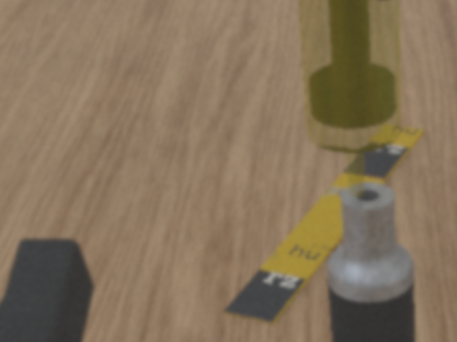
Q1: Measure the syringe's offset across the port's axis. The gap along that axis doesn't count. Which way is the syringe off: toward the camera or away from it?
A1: Toward the camera, 2.2 mm.
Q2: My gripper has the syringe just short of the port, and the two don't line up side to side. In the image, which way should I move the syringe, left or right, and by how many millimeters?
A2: Right, 2.0 mm
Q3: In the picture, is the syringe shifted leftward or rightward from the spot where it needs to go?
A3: It's shifted leftward.
